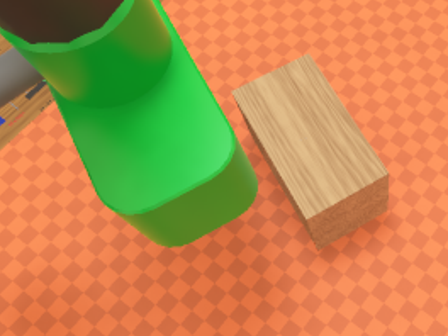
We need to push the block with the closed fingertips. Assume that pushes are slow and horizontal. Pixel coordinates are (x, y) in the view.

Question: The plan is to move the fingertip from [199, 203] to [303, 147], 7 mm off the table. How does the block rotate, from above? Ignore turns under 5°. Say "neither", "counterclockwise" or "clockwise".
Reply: clockwise
